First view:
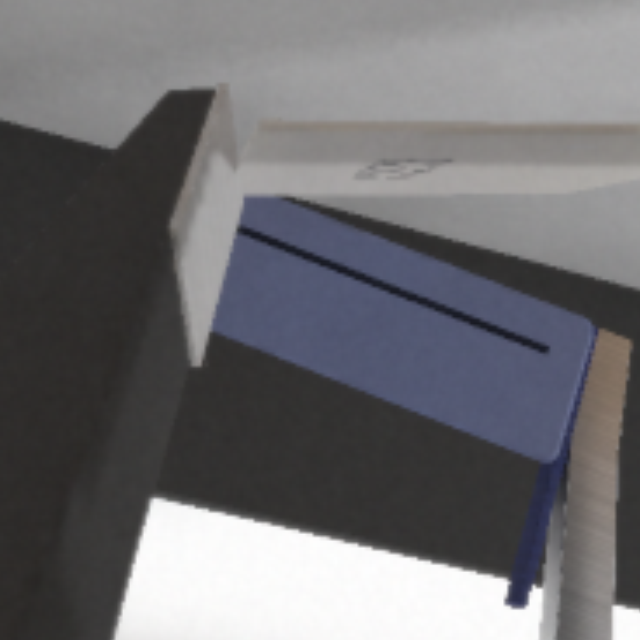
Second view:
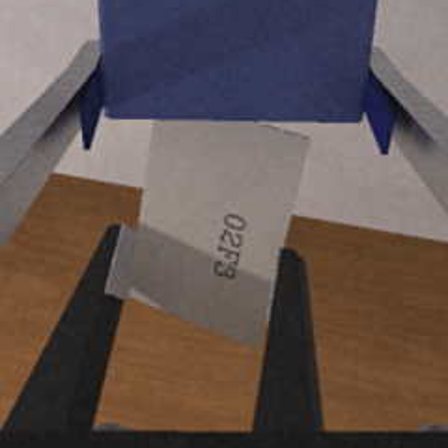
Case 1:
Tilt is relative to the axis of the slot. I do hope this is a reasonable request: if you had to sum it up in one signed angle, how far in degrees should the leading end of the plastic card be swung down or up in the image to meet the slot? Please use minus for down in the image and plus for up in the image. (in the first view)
-3°
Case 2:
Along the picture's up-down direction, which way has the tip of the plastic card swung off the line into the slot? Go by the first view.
Upward
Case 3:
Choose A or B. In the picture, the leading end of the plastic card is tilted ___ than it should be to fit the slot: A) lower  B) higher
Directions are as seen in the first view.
B
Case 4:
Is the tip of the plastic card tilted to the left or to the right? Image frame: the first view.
The tip is tilted to the left.
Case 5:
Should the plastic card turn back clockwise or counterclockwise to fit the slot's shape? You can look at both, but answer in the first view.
clockwise
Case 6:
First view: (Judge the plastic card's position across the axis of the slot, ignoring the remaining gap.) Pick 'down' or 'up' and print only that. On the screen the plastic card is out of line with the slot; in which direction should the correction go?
down
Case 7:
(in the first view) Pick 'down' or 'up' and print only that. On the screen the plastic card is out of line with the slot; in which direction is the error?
up
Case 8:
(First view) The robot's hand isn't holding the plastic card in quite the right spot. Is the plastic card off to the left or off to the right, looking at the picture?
It's off to the right.
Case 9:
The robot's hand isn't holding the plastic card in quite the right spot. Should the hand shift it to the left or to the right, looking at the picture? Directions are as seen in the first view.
It should shift it to the left.
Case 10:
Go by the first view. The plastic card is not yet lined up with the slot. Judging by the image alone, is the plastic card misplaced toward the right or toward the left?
Toward the right
